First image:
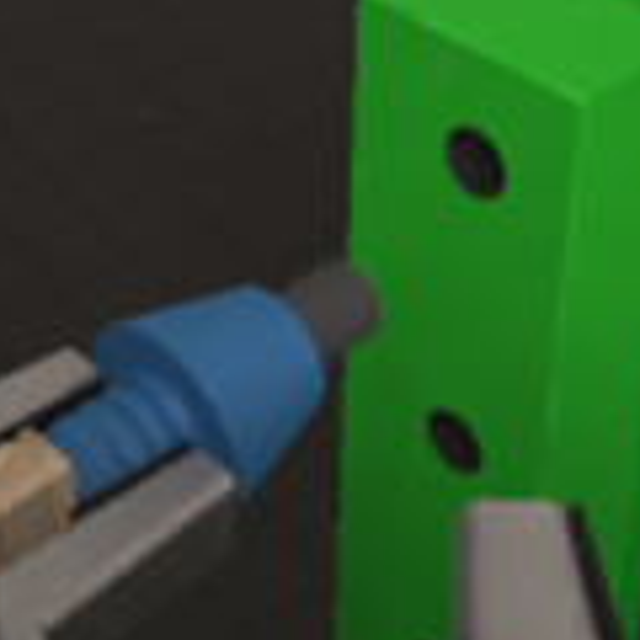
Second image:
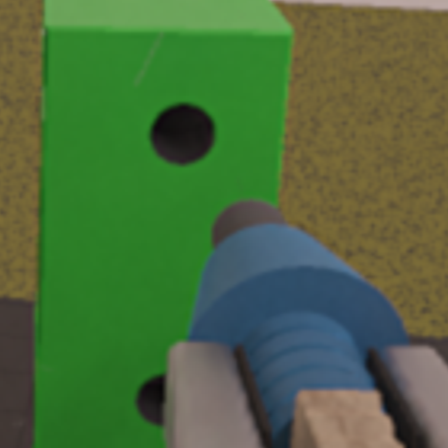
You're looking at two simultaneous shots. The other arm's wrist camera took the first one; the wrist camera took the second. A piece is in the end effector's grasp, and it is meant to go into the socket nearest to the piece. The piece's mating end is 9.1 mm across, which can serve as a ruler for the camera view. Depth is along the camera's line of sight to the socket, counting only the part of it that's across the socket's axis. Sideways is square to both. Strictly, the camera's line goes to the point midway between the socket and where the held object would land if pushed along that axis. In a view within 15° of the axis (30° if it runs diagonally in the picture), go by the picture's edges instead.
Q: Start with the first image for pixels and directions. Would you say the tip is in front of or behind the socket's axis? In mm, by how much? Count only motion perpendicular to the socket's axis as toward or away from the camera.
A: in front, 1 mm
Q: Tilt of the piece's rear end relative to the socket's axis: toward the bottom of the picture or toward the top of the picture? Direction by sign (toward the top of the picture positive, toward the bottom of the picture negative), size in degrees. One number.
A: -2
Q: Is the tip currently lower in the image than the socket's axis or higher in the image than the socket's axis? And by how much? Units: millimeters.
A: lower, 5 mm
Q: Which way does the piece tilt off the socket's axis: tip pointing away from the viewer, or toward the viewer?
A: toward
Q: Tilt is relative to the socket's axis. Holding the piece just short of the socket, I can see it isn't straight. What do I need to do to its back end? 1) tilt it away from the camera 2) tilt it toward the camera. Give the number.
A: 2
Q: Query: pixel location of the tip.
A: (352, 295)
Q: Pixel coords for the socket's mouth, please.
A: (475, 163)
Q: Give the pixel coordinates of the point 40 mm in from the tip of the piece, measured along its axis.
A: (57, 496)
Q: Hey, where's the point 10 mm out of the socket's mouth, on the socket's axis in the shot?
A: (415, 198)
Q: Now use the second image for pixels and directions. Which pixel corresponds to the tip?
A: (248, 231)
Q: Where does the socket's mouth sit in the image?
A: (182, 134)
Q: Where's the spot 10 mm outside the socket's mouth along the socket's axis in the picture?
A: (191, 162)
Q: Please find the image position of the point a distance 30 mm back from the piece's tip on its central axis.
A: (303, 386)
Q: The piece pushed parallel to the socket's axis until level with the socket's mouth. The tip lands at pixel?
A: (217, 152)
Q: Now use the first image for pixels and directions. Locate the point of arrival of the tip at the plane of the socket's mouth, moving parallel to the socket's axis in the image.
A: (506, 200)
